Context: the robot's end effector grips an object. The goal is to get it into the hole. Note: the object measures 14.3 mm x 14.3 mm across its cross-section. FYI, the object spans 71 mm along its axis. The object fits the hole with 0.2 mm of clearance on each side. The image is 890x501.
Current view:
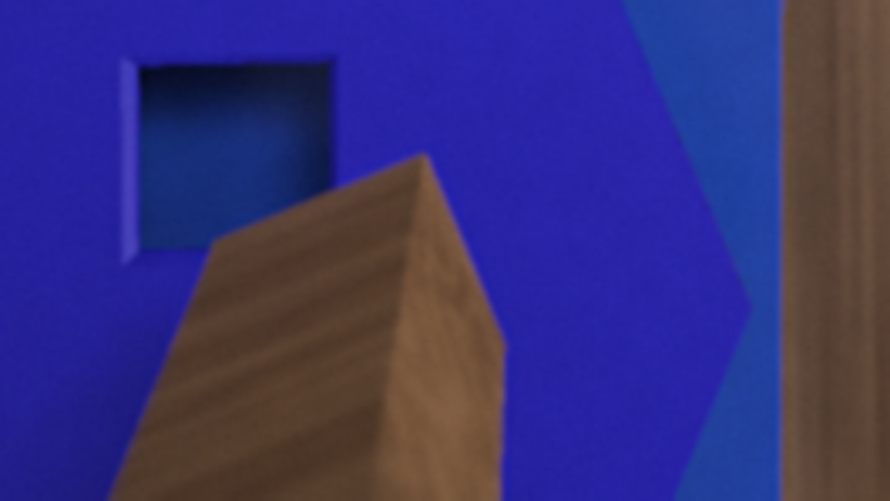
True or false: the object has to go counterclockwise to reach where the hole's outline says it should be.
False.

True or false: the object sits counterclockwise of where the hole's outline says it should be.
True.

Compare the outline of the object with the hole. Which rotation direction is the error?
Counterclockwise

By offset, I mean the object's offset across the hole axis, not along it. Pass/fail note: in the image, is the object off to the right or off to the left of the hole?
Off to the right

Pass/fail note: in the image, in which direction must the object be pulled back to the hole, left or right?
Left

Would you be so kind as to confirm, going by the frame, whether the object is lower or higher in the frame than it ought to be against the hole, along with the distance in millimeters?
Lower, 1.4 mm

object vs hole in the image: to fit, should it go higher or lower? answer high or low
high

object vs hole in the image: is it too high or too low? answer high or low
low

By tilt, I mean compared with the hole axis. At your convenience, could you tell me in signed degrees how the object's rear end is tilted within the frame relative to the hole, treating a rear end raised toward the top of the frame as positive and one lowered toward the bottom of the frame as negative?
-2°

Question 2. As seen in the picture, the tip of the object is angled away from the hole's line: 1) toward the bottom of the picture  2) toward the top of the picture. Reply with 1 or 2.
2

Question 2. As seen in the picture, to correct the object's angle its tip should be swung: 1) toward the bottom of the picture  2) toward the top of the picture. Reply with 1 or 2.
1

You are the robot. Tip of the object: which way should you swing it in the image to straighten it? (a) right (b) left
a

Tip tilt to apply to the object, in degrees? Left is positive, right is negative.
-7°

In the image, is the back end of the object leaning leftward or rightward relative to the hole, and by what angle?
Rightward, 7°
